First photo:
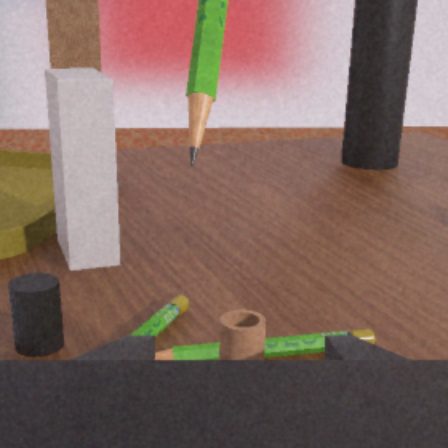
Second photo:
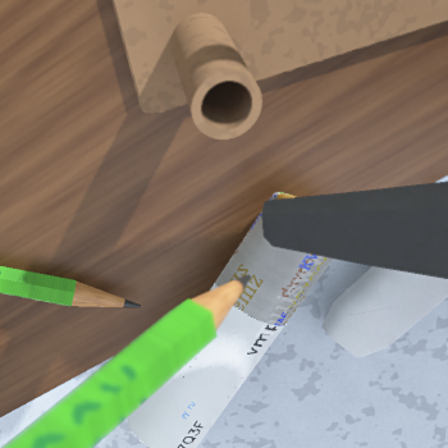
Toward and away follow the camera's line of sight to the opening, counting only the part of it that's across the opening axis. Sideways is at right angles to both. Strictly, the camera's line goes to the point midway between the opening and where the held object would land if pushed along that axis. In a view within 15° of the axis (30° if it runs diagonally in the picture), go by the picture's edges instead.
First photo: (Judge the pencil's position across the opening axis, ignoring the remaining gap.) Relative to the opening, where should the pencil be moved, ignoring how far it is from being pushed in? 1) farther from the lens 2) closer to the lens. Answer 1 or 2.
2
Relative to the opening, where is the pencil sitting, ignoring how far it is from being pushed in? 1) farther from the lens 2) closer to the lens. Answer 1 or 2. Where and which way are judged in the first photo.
1
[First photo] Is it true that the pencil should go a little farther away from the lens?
No
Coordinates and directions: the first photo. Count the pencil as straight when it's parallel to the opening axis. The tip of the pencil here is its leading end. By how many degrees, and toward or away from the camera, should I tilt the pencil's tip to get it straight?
32 degrees, away from the camera.
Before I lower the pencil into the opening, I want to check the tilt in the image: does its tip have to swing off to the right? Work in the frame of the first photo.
Yes
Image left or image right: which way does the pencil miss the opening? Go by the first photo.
Image left
